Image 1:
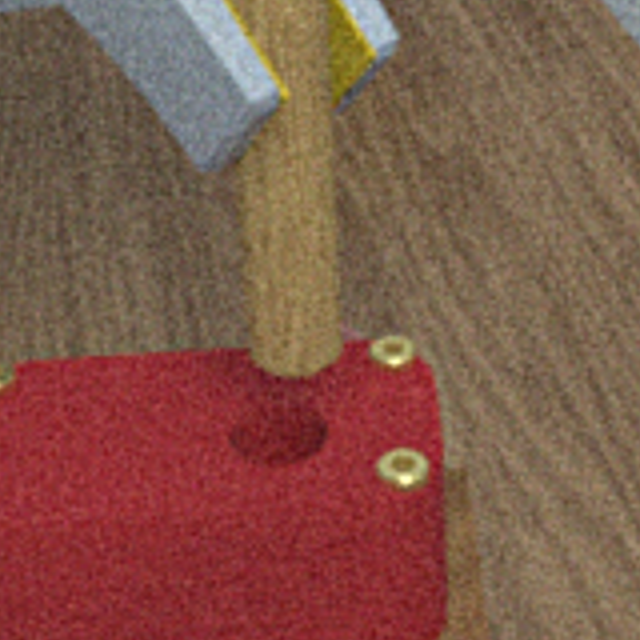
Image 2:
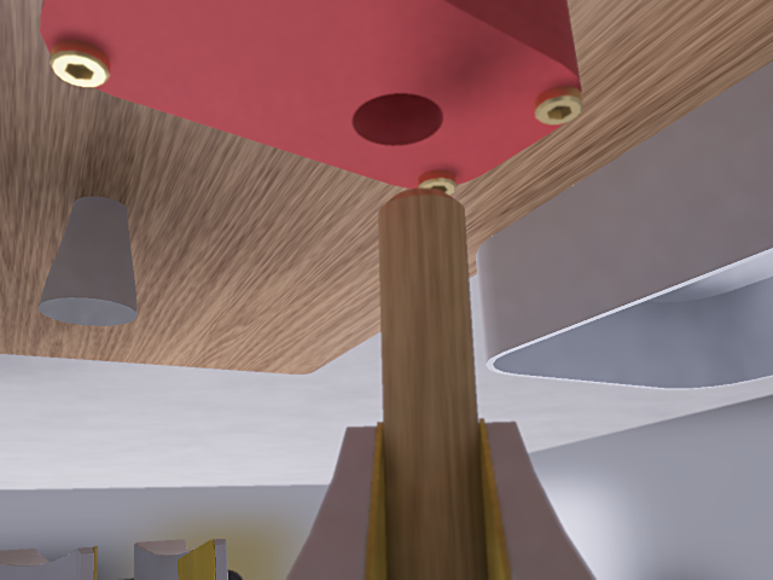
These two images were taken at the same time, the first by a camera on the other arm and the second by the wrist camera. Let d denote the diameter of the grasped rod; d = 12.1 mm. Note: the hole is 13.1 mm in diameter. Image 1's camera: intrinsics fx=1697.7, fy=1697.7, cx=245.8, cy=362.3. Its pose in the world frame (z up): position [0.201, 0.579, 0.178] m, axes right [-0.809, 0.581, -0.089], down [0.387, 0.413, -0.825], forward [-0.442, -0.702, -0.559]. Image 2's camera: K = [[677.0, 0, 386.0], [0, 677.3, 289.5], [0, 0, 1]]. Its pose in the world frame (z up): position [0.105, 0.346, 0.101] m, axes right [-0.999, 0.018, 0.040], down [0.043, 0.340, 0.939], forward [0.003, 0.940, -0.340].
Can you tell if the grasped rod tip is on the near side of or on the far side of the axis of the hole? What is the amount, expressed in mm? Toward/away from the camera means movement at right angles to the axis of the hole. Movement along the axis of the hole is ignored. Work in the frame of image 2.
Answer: Far side, 2 mm
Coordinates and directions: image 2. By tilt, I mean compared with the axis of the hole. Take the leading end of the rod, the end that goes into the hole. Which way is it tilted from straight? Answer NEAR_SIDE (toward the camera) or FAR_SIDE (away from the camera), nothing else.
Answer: NEAR_SIDE
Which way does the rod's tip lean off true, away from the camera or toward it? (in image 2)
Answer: Toward
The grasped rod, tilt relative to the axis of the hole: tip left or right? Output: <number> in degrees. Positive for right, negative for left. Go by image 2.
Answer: 1
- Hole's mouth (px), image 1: (278,435)
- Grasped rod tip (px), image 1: (296,357)
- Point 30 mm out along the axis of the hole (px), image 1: (259,237)
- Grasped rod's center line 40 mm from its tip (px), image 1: (276,75)
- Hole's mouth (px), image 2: (397,121)
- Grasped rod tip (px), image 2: (420,200)
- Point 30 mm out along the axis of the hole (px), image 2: (408,321)
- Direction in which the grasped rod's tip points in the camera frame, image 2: [-0.03, -0.96, 0.29]
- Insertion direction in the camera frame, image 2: [-0.04, -0.94, 0.34]
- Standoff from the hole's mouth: 12 mm
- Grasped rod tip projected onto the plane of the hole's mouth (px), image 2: (416,127)
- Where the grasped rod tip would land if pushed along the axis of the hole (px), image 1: (303,432)
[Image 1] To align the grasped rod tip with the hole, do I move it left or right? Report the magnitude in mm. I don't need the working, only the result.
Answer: Left, 3 mm
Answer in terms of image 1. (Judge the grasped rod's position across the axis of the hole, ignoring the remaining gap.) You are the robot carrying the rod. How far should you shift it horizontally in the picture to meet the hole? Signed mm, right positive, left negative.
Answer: -3 mm
